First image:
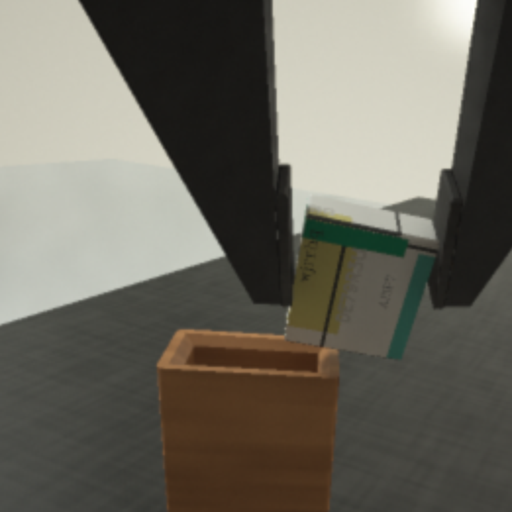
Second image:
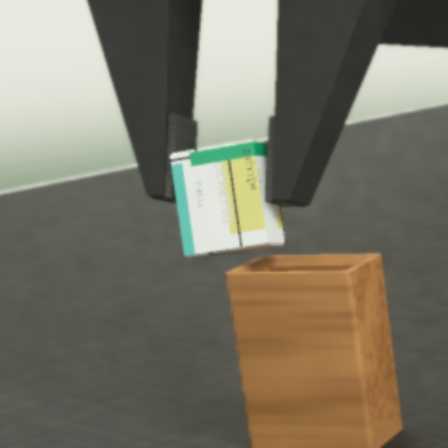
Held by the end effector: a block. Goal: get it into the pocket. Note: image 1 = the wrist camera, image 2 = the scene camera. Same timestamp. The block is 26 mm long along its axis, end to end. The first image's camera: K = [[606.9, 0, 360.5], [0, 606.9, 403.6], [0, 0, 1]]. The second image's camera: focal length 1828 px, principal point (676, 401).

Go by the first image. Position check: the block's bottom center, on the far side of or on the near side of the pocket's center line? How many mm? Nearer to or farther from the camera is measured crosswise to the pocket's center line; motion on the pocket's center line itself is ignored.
far side, 0.7 mm

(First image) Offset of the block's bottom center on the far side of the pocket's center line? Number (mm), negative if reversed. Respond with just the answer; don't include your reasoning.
0.7

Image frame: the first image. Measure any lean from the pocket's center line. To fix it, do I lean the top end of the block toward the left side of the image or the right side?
Left side

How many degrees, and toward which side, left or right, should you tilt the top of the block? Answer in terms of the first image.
6.8 degrees, left

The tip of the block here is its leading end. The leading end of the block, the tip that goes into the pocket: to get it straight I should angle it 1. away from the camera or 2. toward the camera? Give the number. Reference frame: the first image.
2

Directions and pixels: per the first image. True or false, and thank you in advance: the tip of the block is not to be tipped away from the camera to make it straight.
True
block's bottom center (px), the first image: (343, 338)
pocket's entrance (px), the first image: (254, 352)
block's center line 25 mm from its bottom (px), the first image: (372, 220)
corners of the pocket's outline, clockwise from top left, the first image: (193, 336), (319, 344), (319, 368), (181, 360)
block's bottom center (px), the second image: (235, 251)
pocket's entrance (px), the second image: (303, 263)
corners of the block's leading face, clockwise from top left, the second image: (188, 257), (267, 245), (283, 245), (205, 257)
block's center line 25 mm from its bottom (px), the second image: (221, 150)
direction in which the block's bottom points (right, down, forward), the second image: [0.13, 0.99, 0.04]
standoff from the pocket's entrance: 3.6 mm
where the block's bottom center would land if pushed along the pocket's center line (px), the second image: (237, 265)
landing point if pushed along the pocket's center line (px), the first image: (341, 355)
